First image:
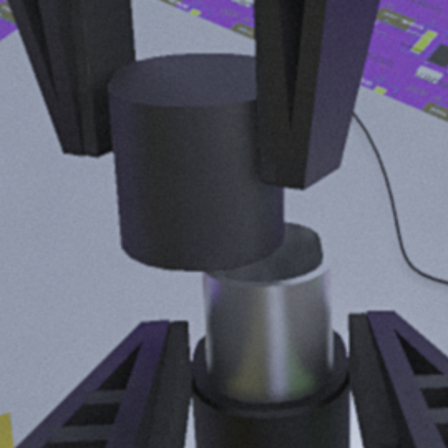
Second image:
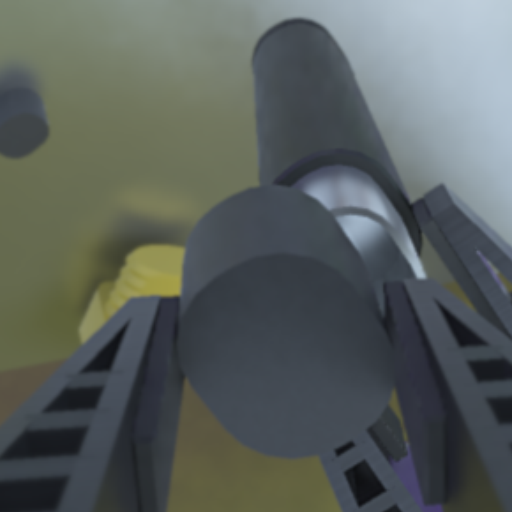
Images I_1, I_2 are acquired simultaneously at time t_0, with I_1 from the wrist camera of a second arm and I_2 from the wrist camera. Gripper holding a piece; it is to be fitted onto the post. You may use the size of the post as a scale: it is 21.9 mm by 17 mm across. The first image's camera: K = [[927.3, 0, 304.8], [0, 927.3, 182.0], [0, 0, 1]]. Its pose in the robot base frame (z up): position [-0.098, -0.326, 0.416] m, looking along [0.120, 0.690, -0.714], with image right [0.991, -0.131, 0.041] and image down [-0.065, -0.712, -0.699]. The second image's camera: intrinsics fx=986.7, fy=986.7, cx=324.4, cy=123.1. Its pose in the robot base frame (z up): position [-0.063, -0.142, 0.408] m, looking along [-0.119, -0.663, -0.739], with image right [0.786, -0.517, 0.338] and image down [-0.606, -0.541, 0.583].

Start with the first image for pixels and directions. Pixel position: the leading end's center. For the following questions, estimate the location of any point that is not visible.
(204, 228)
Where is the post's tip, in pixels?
(266, 249)
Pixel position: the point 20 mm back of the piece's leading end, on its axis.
(198, 89)
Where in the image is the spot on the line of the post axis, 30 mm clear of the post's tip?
(257, 24)
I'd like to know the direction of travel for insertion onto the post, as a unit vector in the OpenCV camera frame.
[0.02, 0.94, 0.35]
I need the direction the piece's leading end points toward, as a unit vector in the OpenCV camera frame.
[0.00, 0.93, 0.36]
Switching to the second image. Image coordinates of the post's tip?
(355, 278)
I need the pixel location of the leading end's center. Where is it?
(277, 276)
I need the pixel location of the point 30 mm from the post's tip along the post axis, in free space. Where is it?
(386, 400)
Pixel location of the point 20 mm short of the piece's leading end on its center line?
(287, 351)
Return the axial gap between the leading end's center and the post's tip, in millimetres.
0 mm
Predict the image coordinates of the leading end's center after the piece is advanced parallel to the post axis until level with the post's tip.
(277, 274)
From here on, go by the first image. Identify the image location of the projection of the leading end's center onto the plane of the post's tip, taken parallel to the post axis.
(205, 231)
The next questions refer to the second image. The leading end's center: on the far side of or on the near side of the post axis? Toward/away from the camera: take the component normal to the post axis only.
Near side
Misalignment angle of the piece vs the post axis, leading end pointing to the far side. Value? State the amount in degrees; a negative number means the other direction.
0
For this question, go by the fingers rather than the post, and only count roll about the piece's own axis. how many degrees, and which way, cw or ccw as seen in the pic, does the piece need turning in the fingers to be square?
30° cw
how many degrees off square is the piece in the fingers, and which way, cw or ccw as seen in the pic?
30° ccw
